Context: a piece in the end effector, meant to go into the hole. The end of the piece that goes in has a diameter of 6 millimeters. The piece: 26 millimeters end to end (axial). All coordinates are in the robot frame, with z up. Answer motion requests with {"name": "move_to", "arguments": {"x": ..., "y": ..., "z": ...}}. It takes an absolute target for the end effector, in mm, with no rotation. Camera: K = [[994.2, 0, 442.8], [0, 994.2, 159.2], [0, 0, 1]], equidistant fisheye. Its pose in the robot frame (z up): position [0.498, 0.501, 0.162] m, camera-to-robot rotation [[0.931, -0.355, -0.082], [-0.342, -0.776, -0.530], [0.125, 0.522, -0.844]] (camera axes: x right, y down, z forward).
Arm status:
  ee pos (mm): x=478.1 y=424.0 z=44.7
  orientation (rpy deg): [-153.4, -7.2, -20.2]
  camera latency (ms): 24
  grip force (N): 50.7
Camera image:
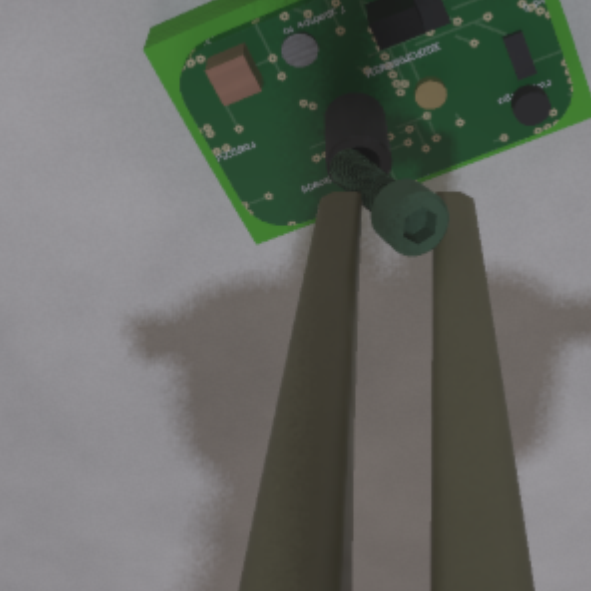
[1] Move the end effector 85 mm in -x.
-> {"name": "move_to", "arguments": {"x": 393.1, "y": 424.0, "z": 44.7}}
